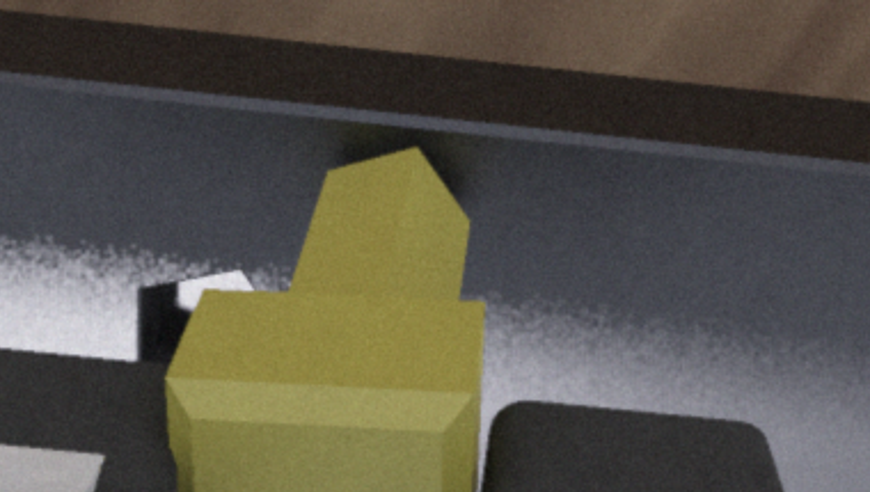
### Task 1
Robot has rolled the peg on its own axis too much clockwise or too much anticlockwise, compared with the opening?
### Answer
anticlockwise

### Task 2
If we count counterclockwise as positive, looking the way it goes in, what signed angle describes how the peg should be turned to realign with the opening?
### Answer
-4.4°

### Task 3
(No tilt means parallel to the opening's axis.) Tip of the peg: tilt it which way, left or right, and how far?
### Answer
1.8° to the left

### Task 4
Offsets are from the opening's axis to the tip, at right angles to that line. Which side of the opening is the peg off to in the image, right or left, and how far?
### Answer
Right, 7.3 mm

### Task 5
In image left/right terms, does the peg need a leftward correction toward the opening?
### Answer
Yes

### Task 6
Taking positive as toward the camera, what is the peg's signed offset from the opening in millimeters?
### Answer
+10.0 mm

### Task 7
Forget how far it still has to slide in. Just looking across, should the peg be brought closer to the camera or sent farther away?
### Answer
farther away
